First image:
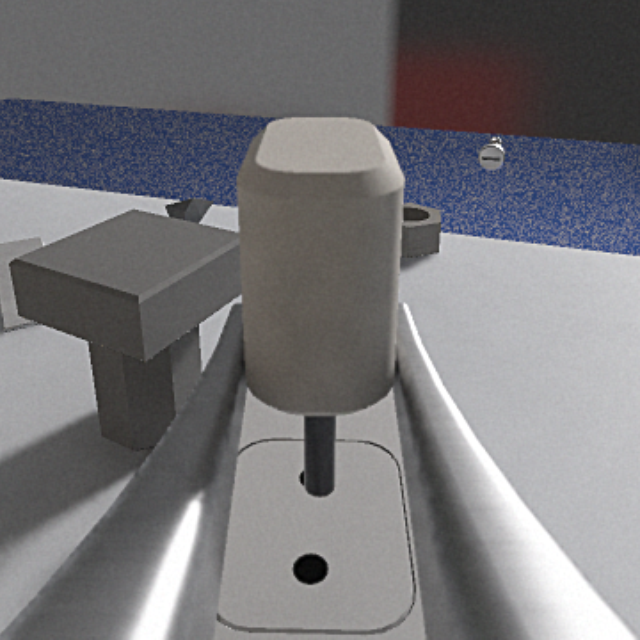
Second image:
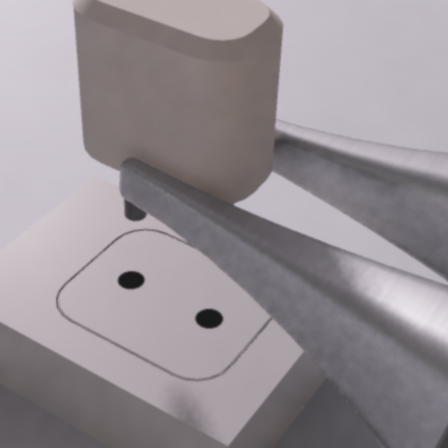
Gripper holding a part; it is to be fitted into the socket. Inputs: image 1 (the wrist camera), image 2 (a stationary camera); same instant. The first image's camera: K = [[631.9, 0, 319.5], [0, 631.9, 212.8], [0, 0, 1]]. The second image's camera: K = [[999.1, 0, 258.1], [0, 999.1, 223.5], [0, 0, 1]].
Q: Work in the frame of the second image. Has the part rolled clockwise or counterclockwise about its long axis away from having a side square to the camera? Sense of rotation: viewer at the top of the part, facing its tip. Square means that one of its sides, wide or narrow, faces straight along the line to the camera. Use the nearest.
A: Clockwise

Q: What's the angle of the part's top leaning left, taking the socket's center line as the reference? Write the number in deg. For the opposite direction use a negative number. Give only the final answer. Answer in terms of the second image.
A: 0
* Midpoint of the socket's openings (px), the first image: [312, 519]
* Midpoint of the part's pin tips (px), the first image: [319, 442]
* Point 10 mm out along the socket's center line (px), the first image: [312, 472]
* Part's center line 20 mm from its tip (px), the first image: [319, 332]
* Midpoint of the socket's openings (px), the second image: [169, 299]
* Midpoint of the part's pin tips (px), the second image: [177, 234]
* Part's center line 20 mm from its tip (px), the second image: [177, 148]
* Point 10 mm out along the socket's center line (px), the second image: [169, 262]
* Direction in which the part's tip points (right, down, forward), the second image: [-0.05, 0.76, 0.65]
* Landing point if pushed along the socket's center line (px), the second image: [176, 297]
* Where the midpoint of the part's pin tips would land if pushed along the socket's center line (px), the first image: [319, 524]

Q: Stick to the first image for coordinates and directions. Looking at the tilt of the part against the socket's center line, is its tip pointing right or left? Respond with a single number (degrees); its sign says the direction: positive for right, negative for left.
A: 0
